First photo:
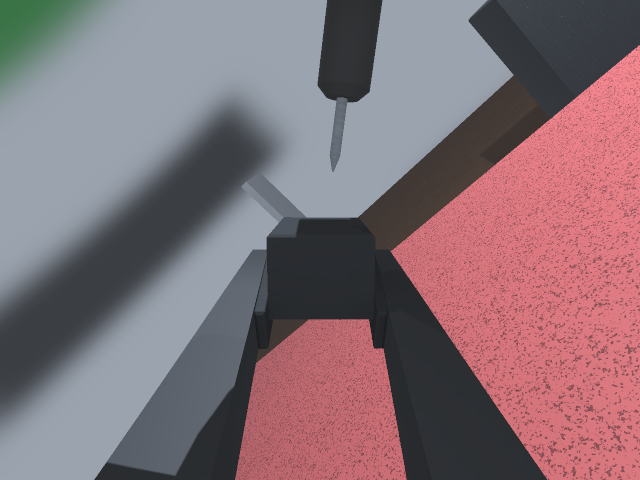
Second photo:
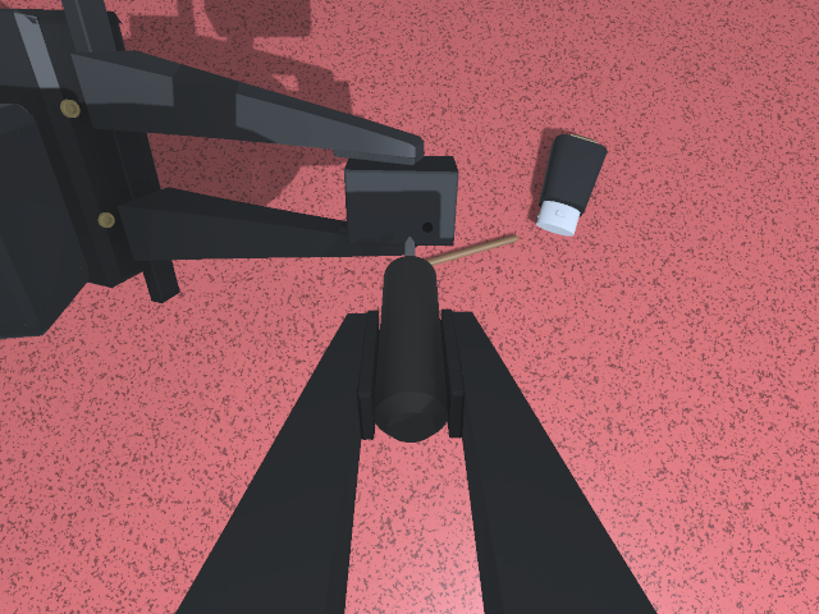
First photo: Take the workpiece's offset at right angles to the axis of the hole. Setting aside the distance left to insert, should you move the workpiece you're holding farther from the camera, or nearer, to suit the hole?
Farther

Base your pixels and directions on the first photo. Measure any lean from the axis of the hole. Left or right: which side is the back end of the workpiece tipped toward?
Right

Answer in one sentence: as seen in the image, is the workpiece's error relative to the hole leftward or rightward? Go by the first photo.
Its error is leftward.
